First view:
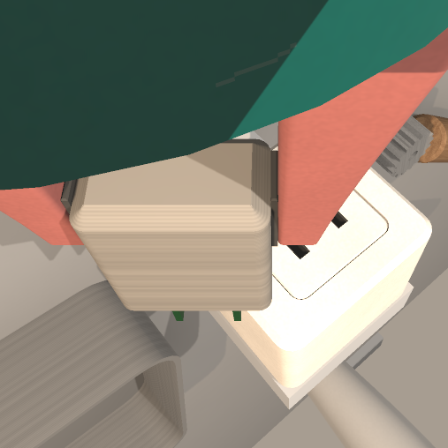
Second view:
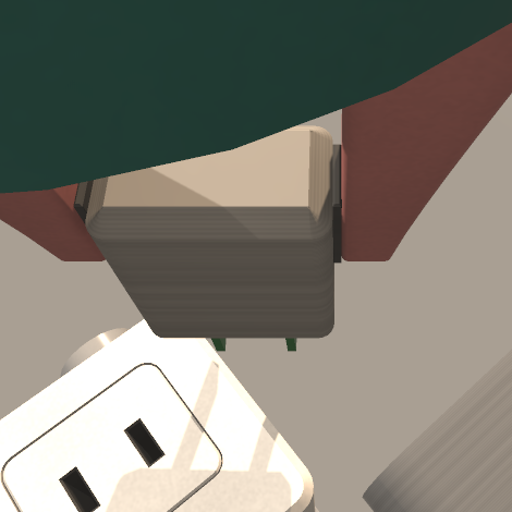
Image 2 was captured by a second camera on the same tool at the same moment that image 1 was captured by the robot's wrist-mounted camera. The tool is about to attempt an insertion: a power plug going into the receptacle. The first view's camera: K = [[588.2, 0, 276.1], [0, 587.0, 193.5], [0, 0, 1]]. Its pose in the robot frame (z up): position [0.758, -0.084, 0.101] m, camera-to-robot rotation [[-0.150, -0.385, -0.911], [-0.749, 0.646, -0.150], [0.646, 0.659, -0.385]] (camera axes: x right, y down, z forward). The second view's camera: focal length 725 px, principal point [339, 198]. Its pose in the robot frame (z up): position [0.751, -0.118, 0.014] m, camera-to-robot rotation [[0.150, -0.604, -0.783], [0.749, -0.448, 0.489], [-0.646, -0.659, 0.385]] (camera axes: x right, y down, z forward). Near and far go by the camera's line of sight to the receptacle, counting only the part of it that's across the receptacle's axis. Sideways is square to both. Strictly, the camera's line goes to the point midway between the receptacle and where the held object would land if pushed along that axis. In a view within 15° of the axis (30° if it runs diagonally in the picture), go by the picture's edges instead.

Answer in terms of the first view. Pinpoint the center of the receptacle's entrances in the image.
[313, 228]
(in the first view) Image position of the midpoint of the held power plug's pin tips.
[209, 307]
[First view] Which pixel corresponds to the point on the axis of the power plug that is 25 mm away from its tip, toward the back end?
[196, 262]
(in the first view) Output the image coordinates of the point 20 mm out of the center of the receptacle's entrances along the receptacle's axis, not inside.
[316, 188]
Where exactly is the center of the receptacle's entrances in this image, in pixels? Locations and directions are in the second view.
[112, 467]
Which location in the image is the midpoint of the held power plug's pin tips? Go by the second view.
[257, 335]
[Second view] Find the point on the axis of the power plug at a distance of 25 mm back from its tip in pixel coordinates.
[241, 278]
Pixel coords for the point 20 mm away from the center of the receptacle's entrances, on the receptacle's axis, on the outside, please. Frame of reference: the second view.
[78, 439]
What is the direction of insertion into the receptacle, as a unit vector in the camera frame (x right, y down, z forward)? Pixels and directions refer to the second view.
[-0.02, 0.52, 0.85]
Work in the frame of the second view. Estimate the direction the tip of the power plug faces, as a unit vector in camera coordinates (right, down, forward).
[0.00, 0.50, 0.86]
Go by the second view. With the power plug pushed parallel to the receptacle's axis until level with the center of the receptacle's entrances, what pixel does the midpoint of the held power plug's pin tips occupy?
[259, 345]
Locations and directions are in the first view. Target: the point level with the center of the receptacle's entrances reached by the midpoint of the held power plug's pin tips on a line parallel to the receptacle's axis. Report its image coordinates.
[212, 314]
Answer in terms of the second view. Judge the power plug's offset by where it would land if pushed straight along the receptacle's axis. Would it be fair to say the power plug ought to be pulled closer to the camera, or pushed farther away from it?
pulled
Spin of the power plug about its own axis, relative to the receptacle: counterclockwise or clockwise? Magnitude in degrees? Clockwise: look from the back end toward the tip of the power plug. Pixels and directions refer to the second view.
Clockwise, 40 deg
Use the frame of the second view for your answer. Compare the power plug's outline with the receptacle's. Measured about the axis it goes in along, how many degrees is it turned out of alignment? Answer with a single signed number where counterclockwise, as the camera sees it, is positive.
-40 degrees
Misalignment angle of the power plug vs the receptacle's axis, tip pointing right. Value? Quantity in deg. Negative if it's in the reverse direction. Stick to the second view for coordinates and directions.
1
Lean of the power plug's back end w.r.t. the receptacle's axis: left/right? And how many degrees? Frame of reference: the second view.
Left, 1 deg
